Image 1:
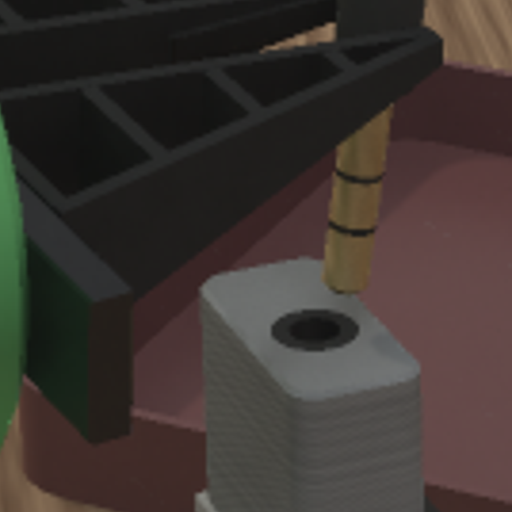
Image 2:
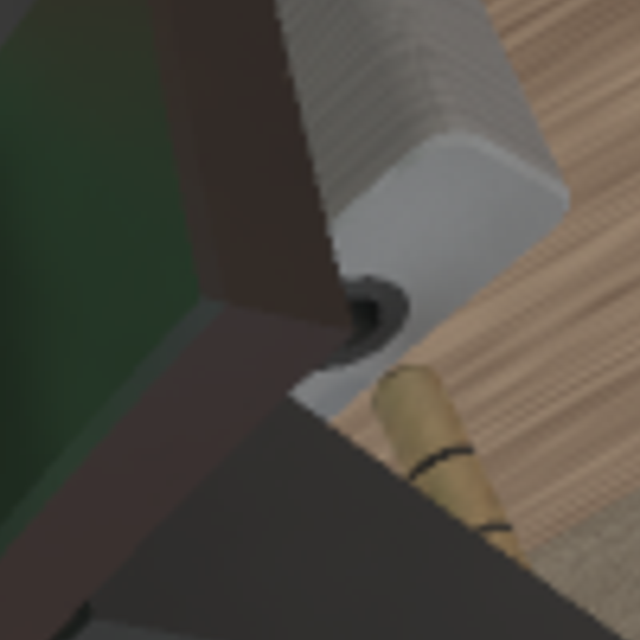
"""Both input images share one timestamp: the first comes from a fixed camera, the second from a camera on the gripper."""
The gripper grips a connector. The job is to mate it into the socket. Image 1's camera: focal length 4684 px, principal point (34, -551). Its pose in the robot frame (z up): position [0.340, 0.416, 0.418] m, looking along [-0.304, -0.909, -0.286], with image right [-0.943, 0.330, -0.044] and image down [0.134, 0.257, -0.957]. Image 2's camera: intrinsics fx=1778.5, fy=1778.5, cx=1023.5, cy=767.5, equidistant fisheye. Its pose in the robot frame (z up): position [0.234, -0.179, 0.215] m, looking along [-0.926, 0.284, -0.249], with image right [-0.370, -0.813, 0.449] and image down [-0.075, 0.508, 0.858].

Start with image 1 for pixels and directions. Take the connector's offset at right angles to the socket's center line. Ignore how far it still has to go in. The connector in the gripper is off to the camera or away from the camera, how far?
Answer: Away from the camera, 2.2 mm.
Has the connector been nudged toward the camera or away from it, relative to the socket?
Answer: Away from it
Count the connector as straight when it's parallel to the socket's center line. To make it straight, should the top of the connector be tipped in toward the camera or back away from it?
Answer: It should be tipped 2 degrees in toward the camera.
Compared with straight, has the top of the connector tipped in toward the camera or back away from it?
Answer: It has tipped 2 degrees back away from the camera.
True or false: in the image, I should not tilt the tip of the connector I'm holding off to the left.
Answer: True
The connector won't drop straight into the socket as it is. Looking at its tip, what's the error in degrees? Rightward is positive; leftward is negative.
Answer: -8°
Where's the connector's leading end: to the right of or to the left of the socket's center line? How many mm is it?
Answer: 4.1 mm right
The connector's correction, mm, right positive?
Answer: -4.1 mm
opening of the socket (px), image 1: (314, 330)
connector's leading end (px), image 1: (343, 287)
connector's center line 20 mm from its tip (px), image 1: (362, 150)
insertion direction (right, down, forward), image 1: [0.04, 0.96, 0.29]
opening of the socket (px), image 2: (343, 324)
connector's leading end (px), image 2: (400, 379)
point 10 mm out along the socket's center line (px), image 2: (376, 415)
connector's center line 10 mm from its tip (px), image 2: (445, 476)
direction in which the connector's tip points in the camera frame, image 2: [-0.48, -0.87, 0.10]
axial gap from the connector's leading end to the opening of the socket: 5.1 mm
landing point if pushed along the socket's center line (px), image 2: (383, 334)
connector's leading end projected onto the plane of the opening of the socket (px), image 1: (344, 321)
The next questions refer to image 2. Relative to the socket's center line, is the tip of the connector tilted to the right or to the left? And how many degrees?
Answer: 4° left
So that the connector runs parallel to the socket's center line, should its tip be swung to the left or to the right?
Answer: right
